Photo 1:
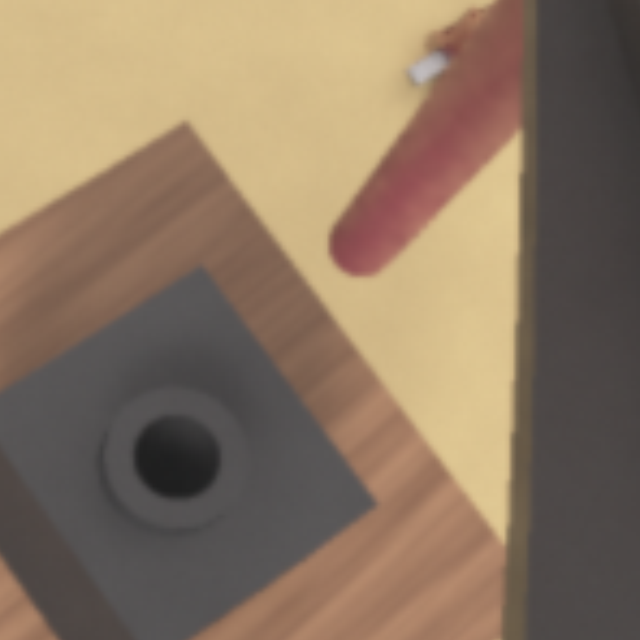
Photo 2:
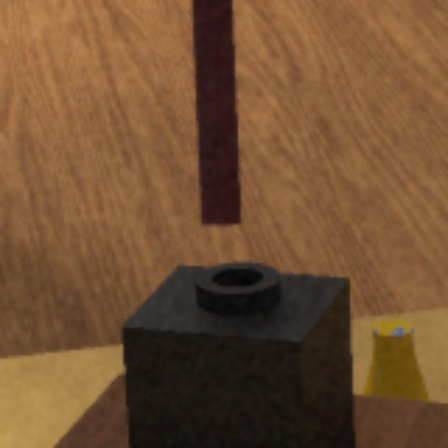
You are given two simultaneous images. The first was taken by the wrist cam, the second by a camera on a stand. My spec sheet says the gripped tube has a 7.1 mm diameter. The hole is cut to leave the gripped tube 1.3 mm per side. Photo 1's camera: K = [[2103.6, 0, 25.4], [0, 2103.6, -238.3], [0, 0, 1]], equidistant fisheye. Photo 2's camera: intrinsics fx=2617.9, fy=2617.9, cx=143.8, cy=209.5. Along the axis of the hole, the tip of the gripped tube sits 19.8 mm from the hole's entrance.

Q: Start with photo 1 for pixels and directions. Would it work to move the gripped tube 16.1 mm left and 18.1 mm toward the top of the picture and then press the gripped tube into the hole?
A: Not yet. That move goes the wrong way. Tilt the gripped tube's upper end 8 degrees right and 10 degrees toward the top of the picture, pivoting on its tip. Shift the gripped tube 16.1 mm left and 18.1 mm toward the bottom of the picture. Then push it straight in.
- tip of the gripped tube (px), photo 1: (361, 244)
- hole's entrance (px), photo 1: (177, 457)
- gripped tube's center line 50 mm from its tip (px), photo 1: (443, 147)
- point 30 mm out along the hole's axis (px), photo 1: (237, 384)
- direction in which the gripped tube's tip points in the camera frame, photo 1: [0.02, 0.37, 0.93]
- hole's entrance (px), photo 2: (237, 277)
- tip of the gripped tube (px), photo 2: (221, 223)
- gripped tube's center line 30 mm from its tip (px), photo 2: (214, 51)
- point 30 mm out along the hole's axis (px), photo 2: (229, 123)
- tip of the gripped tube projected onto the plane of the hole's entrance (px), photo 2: (227, 328)
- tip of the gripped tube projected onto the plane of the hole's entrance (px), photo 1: (314, 301)
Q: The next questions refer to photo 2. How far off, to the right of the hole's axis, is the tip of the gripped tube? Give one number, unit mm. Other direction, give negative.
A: -2.4
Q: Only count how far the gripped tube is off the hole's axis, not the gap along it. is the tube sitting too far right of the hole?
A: no
